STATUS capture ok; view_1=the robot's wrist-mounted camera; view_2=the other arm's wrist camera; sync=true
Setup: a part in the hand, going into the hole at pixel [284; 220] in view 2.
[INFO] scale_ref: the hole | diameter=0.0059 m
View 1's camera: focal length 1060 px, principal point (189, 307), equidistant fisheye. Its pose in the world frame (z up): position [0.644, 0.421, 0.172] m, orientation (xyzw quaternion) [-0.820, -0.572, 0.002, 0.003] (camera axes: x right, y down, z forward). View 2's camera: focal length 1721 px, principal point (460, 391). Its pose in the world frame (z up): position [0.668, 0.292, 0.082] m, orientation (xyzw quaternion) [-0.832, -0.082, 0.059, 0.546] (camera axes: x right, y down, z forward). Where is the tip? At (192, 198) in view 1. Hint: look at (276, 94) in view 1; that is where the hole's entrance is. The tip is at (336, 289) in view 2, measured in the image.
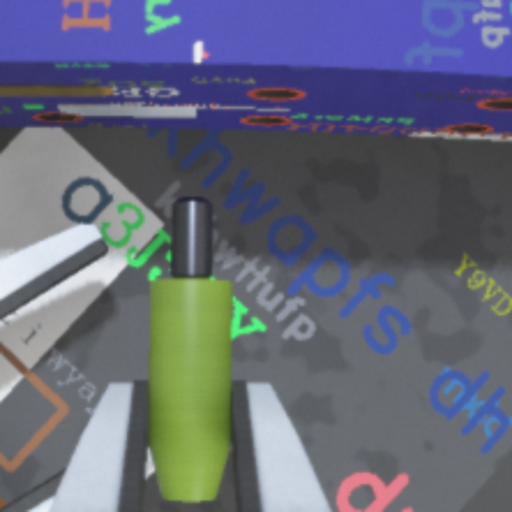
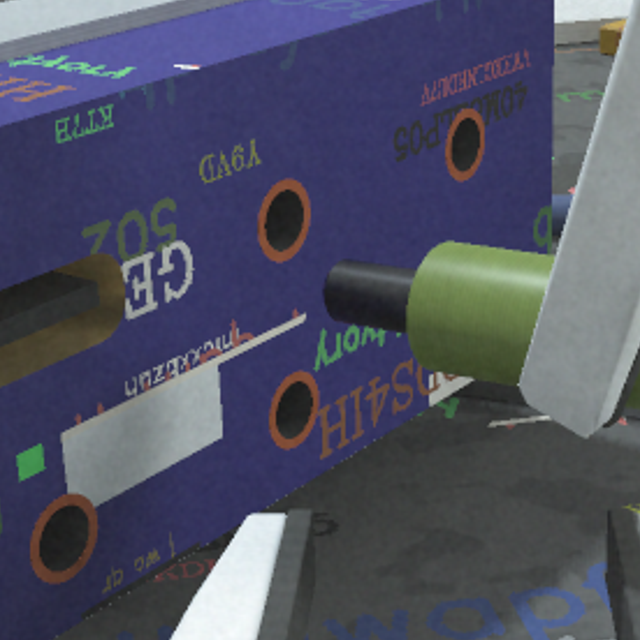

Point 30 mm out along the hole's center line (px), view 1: (273, 320)
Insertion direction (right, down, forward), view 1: [0.02, -1.00, 0.01]
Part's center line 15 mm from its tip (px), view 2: (484, 313)
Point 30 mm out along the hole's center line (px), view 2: (559, 276)
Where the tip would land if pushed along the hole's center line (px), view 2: (209, 261)
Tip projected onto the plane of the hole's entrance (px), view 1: (194, 93)

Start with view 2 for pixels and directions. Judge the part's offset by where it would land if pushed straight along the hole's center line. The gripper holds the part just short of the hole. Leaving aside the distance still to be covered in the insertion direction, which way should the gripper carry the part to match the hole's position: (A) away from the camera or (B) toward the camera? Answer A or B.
A

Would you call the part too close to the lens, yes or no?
Yes

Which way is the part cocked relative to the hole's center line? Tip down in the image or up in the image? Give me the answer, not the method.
Down

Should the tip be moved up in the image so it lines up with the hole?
Yes
